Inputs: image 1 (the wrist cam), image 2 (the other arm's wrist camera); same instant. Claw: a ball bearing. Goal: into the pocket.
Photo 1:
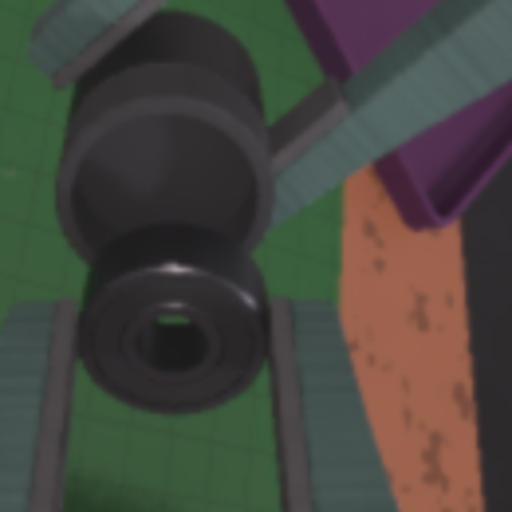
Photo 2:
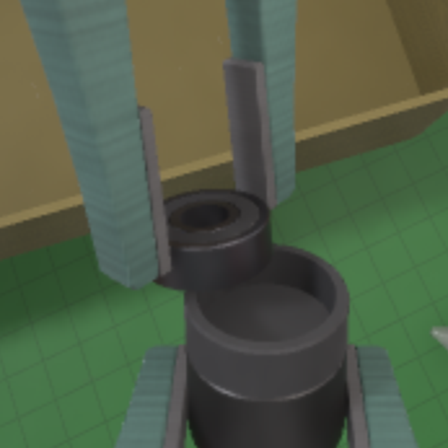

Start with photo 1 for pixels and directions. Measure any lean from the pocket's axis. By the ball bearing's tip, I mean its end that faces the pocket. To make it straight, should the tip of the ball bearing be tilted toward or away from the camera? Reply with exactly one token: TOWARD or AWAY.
AWAY
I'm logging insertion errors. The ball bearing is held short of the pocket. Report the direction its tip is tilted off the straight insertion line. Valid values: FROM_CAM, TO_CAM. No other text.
TO_CAM
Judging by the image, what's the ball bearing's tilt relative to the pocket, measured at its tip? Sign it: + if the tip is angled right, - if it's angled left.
3°
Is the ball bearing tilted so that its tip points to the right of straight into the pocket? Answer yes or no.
yes
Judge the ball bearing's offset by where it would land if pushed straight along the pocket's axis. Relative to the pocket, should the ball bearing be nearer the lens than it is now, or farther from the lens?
Nearer
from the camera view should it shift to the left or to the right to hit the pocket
to the left
